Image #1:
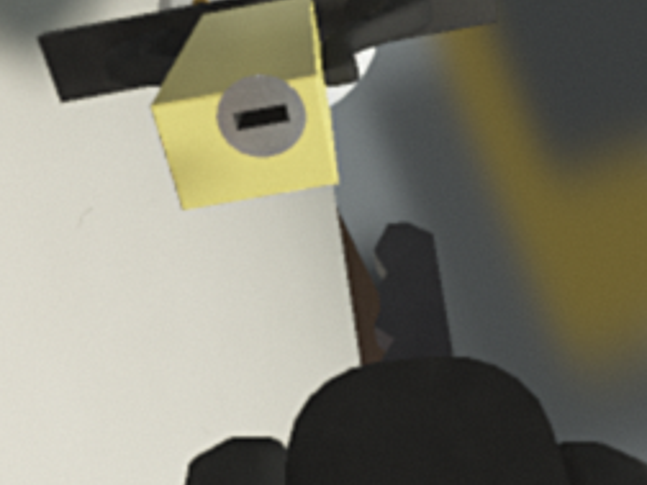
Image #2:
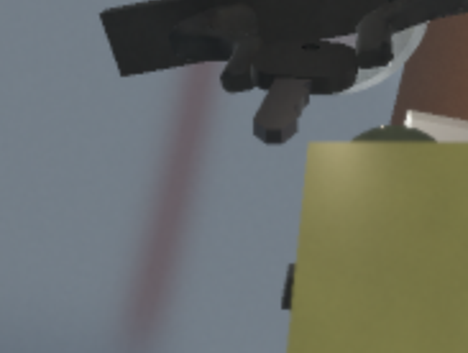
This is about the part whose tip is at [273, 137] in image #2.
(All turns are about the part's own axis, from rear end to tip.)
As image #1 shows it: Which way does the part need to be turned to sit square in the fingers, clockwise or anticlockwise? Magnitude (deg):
clockwise, 13°
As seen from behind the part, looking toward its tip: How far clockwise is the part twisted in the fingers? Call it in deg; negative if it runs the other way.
-13
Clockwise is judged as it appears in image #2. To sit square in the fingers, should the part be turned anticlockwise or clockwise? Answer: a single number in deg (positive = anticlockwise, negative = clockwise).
+13
